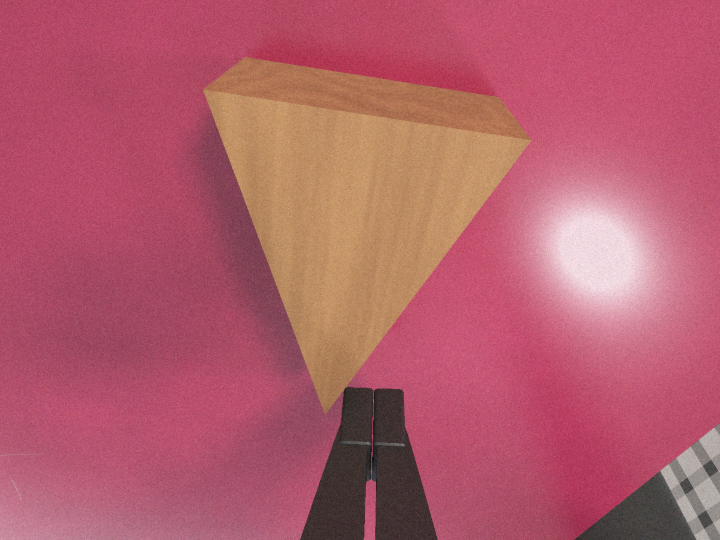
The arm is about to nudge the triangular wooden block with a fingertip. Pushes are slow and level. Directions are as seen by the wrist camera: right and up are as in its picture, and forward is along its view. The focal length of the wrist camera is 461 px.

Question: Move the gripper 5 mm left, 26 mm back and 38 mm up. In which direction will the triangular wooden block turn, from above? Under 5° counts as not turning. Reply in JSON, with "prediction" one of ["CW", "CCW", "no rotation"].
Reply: {"prediction": "CW"}

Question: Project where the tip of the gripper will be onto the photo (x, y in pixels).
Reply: (358, 294)
